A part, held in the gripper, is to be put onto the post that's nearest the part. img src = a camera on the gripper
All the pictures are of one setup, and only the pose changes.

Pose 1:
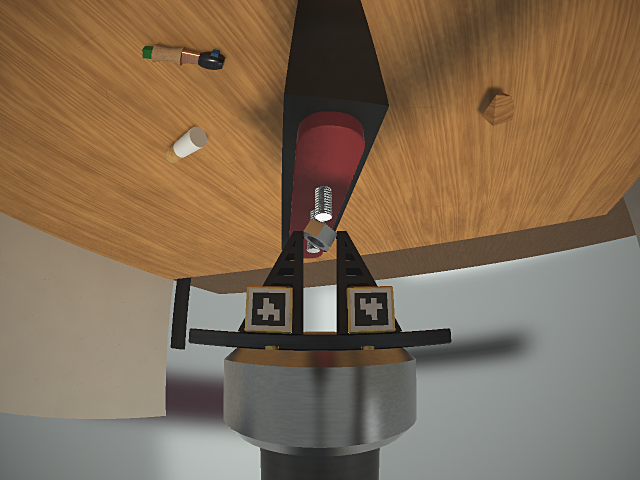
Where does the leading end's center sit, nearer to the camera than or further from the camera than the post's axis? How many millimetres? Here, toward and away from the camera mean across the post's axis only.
0 mm
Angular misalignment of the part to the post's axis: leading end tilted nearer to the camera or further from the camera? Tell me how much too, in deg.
1° nearer

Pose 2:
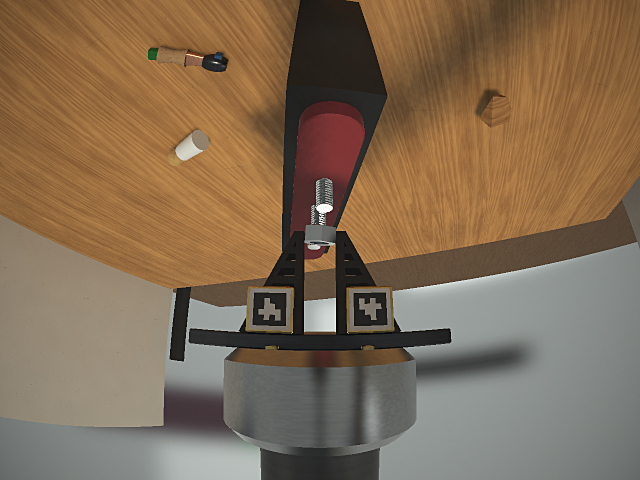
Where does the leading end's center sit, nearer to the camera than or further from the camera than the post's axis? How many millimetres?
1 mm further
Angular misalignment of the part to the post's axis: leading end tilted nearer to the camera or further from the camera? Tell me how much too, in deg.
16° nearer

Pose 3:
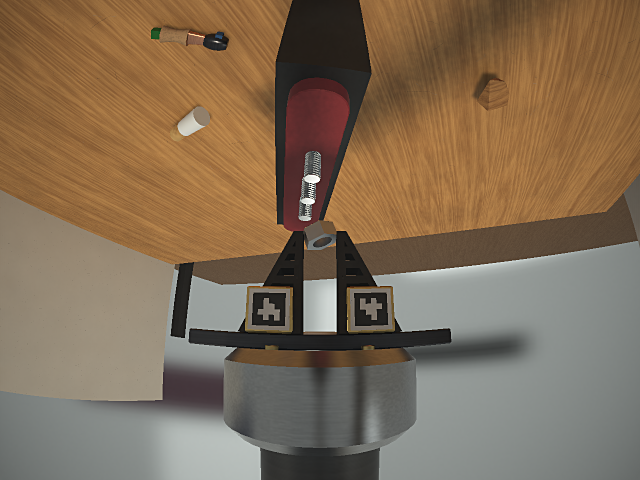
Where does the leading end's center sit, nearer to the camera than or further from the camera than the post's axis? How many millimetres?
1 mm further
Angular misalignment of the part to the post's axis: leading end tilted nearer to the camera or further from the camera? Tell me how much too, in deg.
7° further

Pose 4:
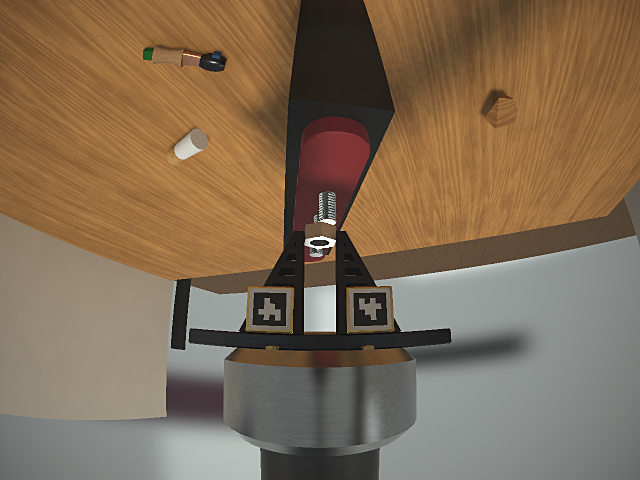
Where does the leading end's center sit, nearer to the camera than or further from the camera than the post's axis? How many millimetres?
0 mm
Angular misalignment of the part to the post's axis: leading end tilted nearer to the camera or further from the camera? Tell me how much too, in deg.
0°

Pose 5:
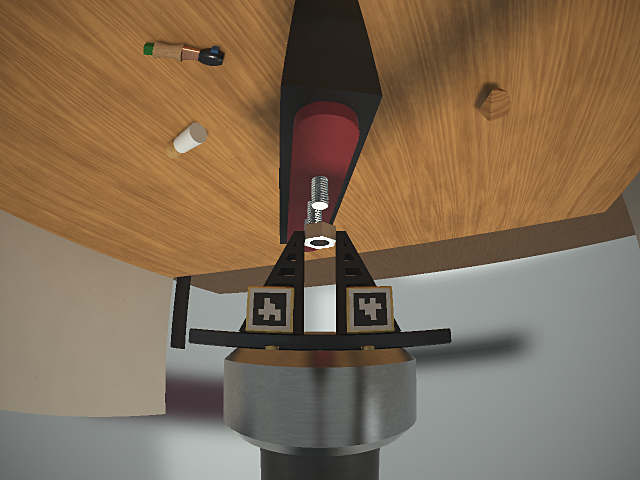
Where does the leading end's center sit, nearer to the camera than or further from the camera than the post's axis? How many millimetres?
0 mm
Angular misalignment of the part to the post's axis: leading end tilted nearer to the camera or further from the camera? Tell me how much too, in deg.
0°

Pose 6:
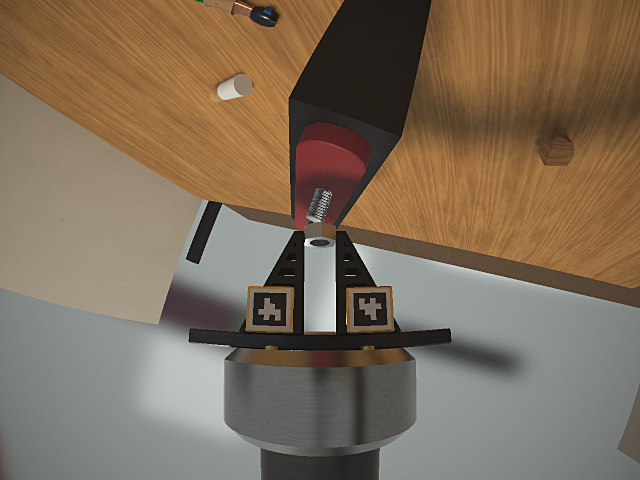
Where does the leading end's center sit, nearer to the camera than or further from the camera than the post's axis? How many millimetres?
0 mm
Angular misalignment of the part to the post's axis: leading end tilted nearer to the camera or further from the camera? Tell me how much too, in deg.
12° further

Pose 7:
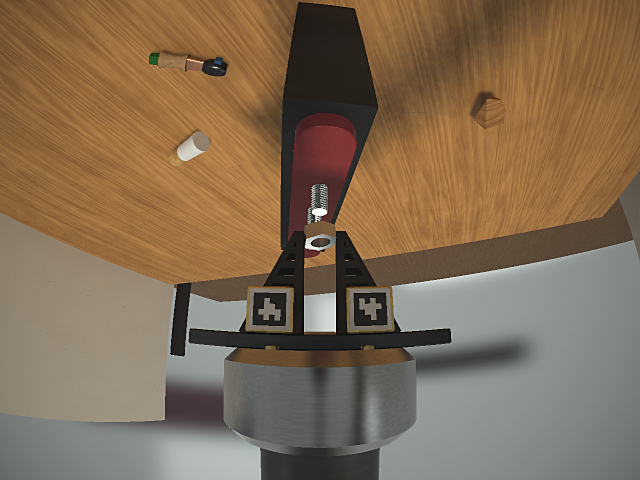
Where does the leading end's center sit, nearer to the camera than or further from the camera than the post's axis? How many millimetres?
6 mm nearer
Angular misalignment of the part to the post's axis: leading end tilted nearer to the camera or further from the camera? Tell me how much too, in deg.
5° further

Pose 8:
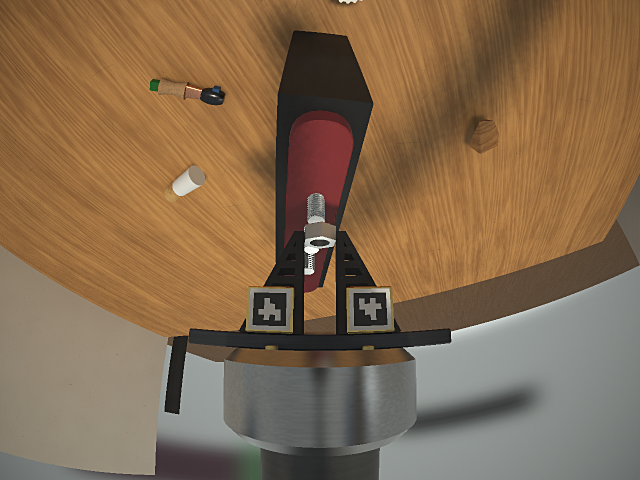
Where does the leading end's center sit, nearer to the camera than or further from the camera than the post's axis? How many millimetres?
1 mm further
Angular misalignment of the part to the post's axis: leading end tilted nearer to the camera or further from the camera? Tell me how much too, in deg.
14° nearer
